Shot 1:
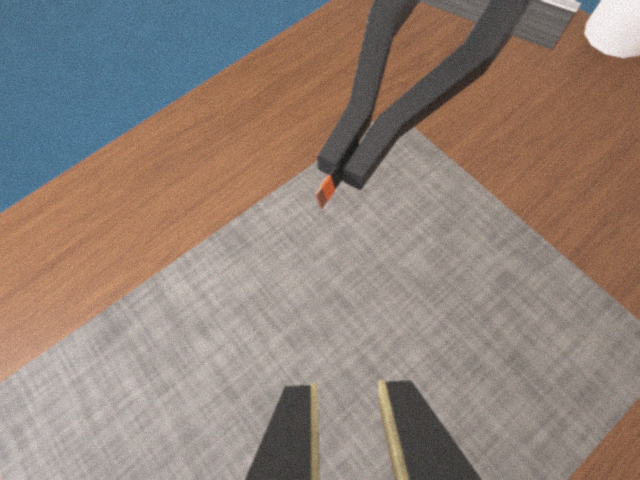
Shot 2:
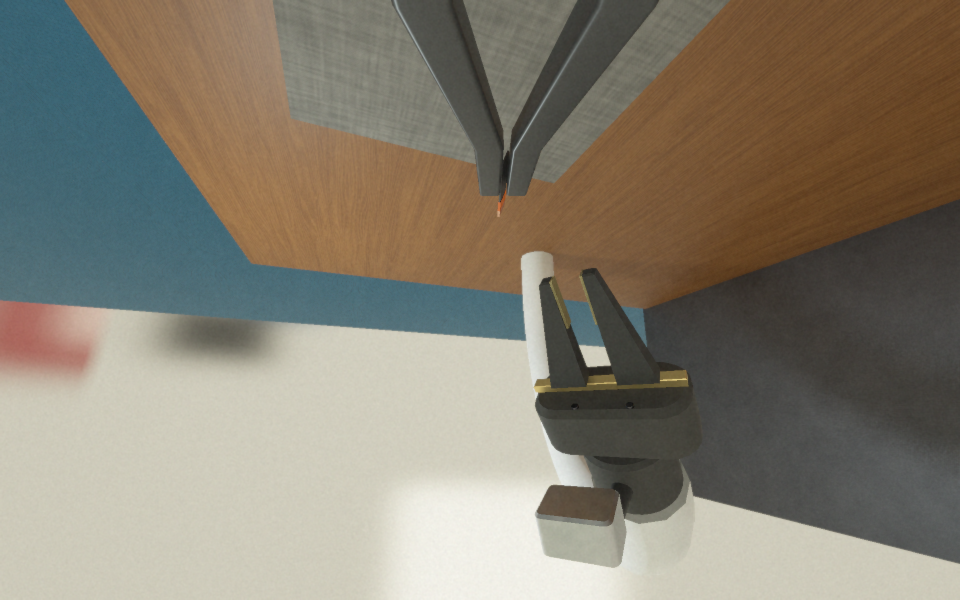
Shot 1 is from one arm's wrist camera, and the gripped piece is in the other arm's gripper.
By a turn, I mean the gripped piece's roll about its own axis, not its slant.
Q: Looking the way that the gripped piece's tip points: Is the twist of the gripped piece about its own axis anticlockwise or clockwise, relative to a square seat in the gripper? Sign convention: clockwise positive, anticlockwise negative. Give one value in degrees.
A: 20

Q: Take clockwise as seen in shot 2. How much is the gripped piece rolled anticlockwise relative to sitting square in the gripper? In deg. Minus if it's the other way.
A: -20

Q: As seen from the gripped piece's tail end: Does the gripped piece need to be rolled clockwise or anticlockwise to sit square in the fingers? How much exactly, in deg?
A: Anticlockwise, 20 degrees

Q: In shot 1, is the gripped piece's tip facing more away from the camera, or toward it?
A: Toward
